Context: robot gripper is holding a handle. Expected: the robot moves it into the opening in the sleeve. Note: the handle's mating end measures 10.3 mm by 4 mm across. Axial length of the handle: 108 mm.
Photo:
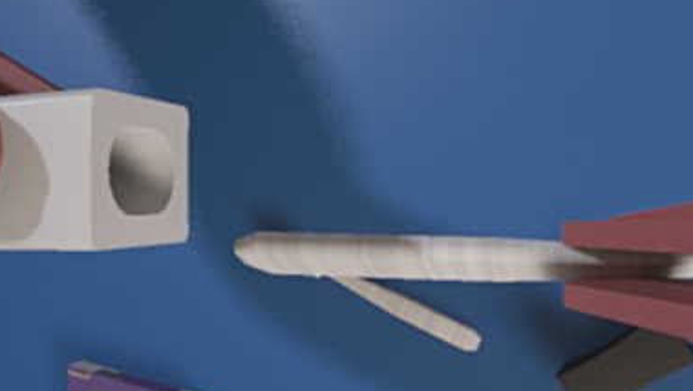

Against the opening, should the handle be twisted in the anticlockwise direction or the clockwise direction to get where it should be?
anticlockwise

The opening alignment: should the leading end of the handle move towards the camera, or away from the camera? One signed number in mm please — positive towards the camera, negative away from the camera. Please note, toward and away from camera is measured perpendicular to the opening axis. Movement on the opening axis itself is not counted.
+21.1

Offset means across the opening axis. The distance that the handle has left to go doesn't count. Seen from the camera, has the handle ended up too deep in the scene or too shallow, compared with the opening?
Too deep

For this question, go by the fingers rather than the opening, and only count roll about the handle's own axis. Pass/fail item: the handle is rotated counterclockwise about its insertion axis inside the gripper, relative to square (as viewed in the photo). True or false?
False

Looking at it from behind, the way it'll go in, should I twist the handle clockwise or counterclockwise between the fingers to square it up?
counterclockwise

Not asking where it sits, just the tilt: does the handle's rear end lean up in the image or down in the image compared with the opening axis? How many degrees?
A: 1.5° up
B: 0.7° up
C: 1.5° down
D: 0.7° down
C

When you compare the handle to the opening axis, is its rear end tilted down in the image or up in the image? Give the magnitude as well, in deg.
down, 1.5°

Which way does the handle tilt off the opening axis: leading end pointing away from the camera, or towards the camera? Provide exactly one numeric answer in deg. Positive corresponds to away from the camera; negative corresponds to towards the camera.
+1.6

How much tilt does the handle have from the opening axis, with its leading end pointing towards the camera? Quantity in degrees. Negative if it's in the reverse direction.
-1.6

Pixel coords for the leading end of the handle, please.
(242, 252)

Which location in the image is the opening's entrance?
(143, 171)

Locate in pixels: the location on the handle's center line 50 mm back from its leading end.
(558, 261)

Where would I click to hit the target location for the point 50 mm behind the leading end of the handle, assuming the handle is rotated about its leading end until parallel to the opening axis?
(559, 251)

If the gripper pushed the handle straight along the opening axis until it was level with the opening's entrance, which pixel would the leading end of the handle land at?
(211, 252)
